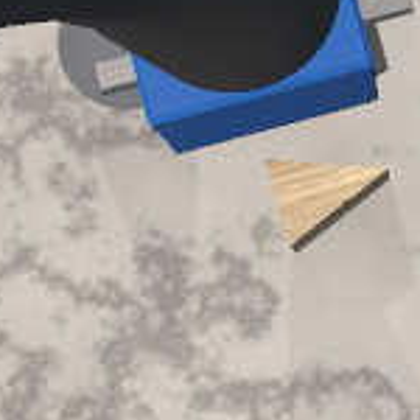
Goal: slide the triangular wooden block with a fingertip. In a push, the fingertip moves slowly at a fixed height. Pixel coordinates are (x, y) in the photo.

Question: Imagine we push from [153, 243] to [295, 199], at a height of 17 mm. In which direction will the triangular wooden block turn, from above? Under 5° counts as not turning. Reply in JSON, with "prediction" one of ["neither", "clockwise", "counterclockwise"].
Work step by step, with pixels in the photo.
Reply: In the photo, it goes mostly right.
The center of mass is at [316, 196].
The push's line passes through the center of mass.
Pushing right, through the center of mass, slides it with almost no turn.
Answer: {"prediction": "neither"}
